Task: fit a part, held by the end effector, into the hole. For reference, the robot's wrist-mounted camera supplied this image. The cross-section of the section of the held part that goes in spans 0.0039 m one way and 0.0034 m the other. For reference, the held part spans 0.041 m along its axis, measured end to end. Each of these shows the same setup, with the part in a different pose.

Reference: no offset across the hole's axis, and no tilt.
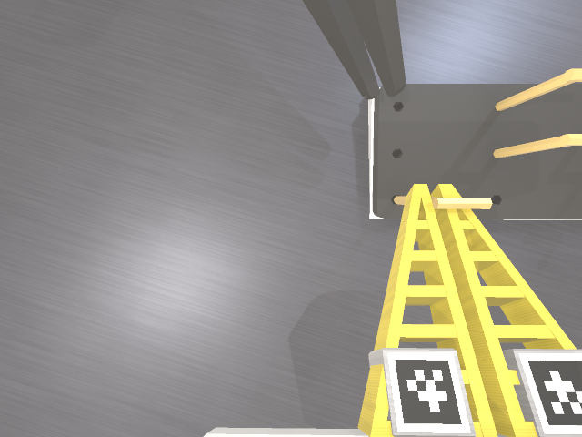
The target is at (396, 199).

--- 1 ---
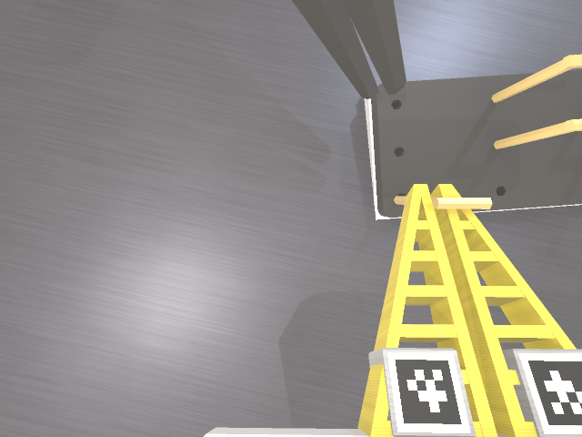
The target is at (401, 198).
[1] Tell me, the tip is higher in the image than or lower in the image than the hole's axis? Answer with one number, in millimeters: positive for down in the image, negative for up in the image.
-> 0.8
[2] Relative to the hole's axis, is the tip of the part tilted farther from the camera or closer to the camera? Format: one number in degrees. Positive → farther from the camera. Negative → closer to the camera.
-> 2

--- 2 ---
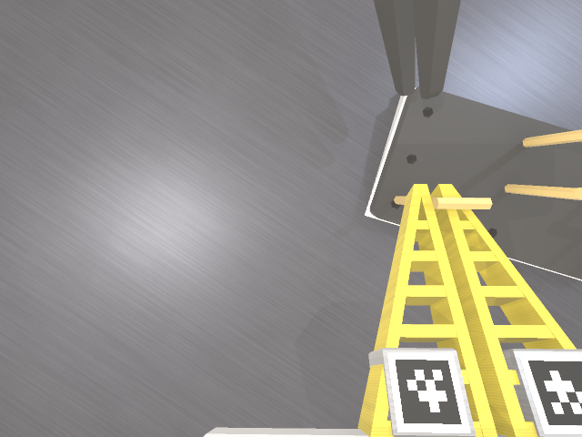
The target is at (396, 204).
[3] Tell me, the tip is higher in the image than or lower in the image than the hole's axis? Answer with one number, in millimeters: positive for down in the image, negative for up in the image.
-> -1.9
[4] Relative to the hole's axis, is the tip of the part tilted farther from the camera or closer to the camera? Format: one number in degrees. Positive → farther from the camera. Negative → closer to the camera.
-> 0

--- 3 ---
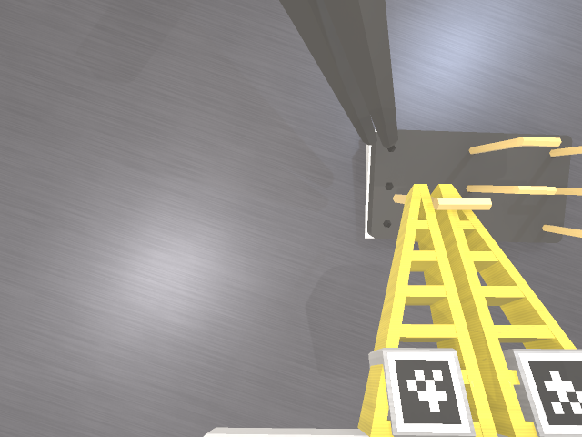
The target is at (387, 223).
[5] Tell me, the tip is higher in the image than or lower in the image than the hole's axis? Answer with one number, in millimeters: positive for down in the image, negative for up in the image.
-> -12.7
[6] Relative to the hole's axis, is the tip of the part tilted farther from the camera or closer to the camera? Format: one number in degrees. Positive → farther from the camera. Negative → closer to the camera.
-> 1

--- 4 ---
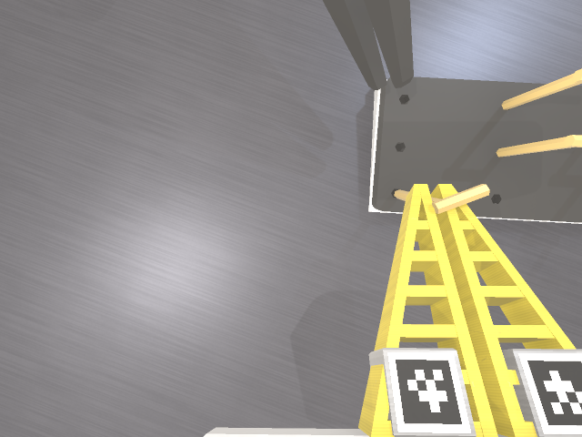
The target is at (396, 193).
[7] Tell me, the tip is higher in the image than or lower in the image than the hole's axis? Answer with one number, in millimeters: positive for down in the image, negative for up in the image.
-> 0.2

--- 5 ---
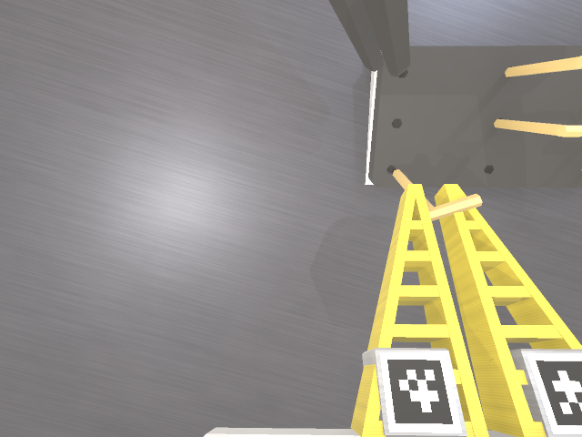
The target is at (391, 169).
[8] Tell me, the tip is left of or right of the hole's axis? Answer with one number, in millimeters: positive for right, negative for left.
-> -0.2
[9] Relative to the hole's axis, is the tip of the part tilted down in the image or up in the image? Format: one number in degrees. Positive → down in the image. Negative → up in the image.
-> -6

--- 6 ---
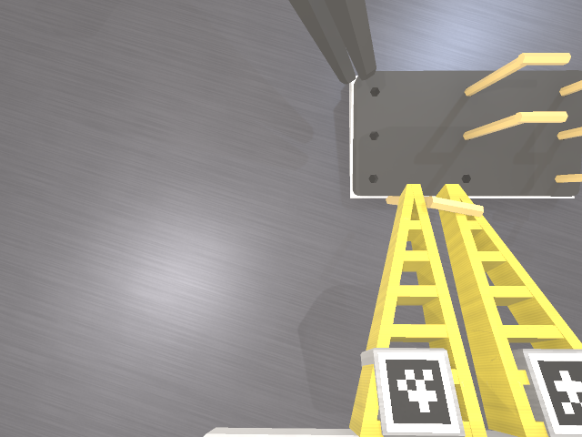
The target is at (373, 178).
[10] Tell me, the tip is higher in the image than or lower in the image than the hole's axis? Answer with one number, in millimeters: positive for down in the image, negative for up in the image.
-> 9.8
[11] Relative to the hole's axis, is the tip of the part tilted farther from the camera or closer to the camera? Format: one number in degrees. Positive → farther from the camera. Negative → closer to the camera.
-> -2

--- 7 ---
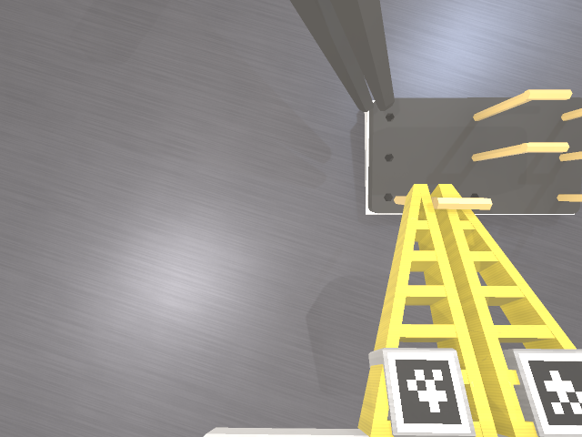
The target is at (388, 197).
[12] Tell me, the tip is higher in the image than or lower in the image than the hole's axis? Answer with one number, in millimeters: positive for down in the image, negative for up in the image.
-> 0.9
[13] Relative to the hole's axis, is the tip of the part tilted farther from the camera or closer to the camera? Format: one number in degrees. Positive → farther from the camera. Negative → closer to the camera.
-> 0
